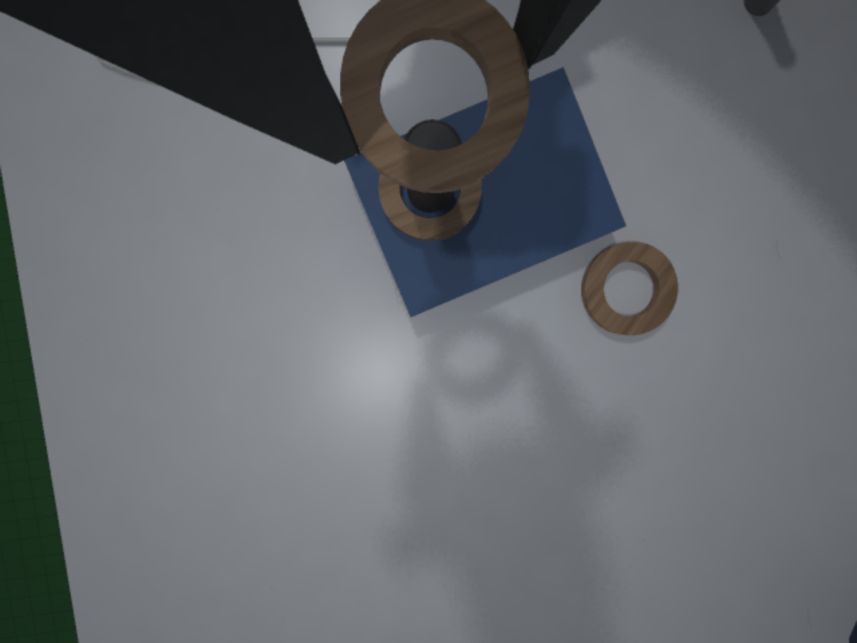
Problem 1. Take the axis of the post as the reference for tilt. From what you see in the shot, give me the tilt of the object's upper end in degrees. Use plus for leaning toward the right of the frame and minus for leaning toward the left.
3°

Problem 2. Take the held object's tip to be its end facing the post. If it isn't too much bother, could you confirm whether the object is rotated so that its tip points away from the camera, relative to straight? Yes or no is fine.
Yes
